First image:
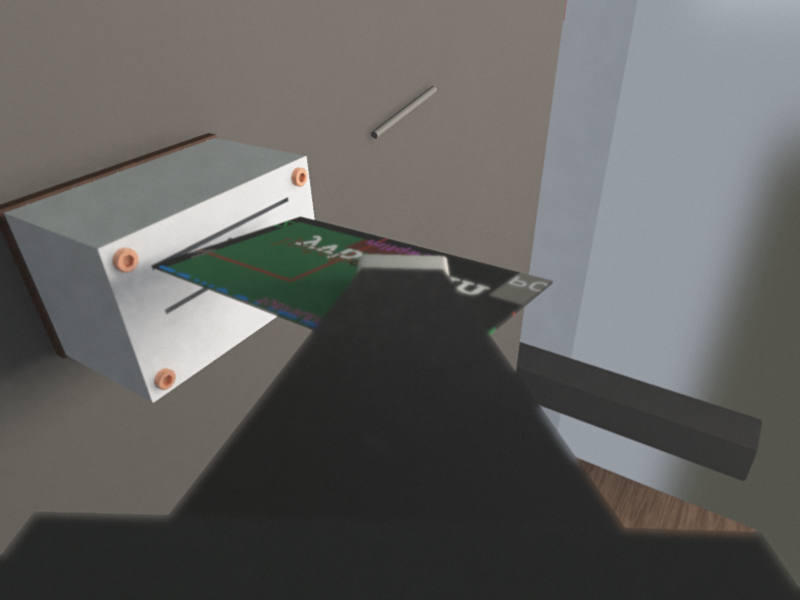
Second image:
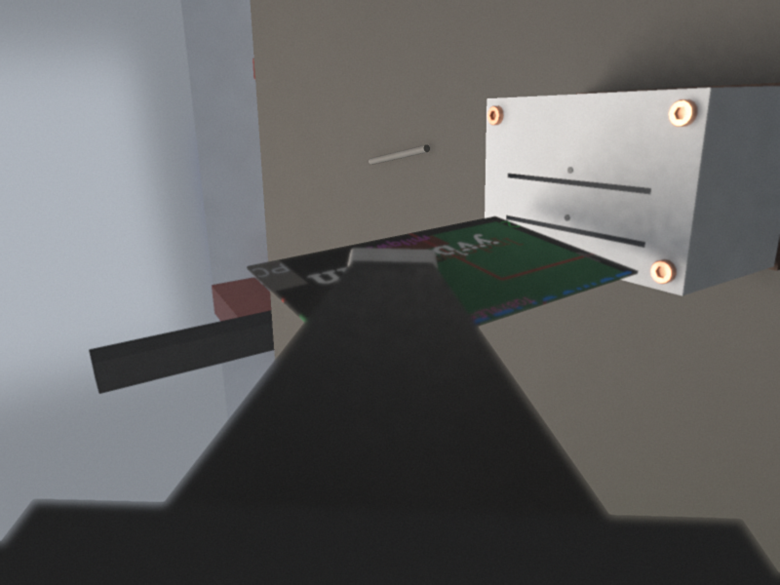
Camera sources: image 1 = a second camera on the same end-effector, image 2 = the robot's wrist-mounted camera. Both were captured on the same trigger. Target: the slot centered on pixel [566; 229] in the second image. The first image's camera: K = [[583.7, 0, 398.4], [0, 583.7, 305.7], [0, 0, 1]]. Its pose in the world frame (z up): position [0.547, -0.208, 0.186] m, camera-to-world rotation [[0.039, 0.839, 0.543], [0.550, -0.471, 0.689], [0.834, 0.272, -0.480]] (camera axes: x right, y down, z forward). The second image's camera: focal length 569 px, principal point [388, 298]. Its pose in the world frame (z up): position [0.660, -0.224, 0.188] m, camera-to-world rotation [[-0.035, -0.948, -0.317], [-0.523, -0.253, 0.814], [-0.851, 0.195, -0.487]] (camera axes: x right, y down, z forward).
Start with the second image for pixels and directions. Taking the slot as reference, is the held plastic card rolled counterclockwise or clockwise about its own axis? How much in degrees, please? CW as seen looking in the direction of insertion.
8° clockwise
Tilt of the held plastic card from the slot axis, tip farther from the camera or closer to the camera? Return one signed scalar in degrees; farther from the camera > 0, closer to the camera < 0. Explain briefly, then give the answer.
Tip at [558, 241]
50 mm back along its center line: [422, 275]
If it were straight, that would be at [419, 270]
The difference has a component of 2.2 px closer to the camera
At about 2.15 px/mm, that's 2.2 / 2.15 = 1.0 mm
Its back end leans asin(1.0 / 50) = 1° that way, so its tip points farther from the camera
Final answer: 1
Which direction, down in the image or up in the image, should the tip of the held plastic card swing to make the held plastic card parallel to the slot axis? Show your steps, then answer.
Tip at [558, 241]
50 mm back along its center line: [422, 275]
If it were straight, that would be at [419, 270]
The difference has a component of 6.0 px down in the image
At about 3.96 px/mm, that's 6.0 / 3.96 = 1.5 mm
Its back end leans asin(1.5 / 50) = 2° that way, so its tip points up in the image
Final answer: down
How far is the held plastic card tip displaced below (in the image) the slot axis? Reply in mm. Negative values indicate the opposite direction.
3.1
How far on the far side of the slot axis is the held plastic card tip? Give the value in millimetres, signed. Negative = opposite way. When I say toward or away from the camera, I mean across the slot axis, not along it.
-4.6
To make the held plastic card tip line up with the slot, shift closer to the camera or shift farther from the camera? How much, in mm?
4.6 mm farther
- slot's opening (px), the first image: [227, 229]
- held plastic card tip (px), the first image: [234, 238]
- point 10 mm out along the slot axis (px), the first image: [250, 236]
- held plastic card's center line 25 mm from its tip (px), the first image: [297, 258]
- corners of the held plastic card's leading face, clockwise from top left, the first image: [156, 263], [297, 217], [297, 219], [157, 266]
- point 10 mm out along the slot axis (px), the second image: [543, 233]
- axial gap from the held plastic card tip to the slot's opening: 9.3 mm
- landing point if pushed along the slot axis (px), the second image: [580, 236]
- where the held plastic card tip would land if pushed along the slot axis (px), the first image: [212, 232]
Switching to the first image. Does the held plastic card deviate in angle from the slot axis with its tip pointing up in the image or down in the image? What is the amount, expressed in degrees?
0°
